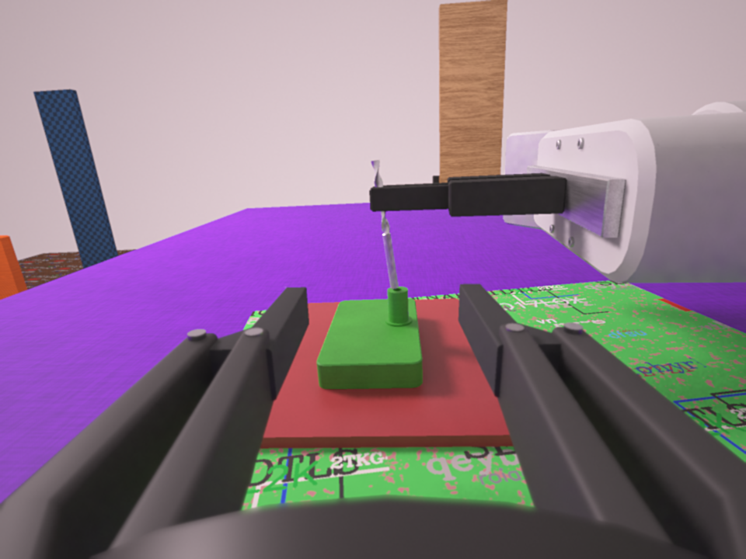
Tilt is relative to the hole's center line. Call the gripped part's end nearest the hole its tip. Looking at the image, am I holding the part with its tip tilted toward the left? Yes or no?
No
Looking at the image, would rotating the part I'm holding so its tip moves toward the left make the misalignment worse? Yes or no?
No
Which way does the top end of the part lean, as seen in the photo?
Left
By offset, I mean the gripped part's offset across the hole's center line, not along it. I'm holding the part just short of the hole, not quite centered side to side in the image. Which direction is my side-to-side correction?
Rightward.
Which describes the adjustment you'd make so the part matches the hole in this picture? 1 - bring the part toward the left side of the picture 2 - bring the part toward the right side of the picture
2
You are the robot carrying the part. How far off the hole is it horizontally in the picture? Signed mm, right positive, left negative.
-1.6 mm
